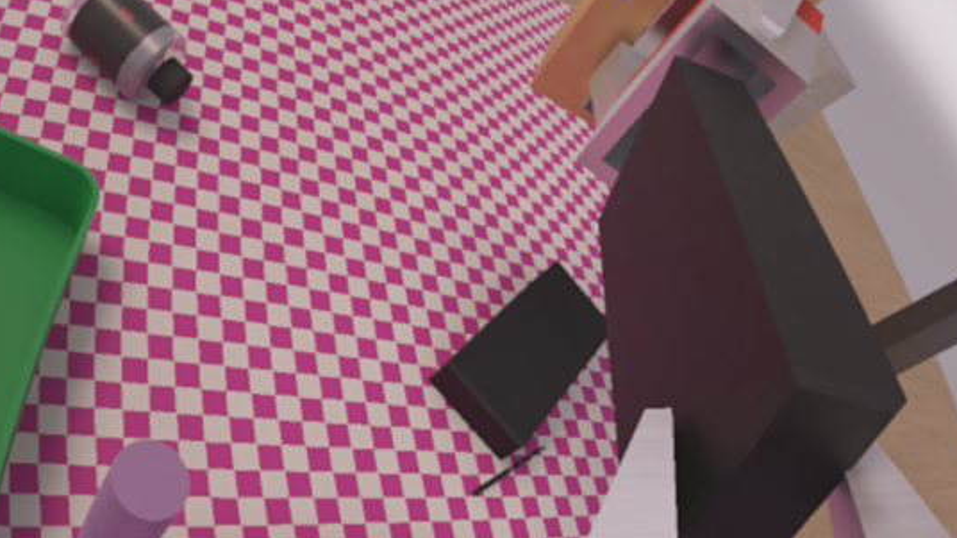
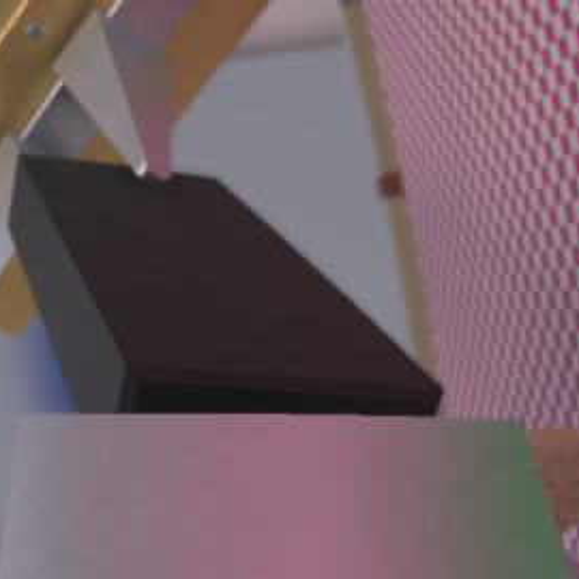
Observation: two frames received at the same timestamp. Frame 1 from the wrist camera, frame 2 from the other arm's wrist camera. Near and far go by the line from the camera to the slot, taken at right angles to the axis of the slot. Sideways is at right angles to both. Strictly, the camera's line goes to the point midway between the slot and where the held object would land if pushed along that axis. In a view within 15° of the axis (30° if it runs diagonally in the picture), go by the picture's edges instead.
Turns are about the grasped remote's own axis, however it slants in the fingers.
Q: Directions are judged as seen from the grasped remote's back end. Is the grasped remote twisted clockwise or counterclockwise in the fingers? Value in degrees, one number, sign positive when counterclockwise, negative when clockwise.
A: -24

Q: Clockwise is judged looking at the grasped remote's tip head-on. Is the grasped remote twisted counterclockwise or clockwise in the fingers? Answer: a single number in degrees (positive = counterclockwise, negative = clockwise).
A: 24

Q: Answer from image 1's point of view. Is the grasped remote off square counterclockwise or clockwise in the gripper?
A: Clockwise

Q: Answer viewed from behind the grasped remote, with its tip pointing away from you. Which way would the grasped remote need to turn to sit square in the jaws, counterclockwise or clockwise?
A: Counterclockwise
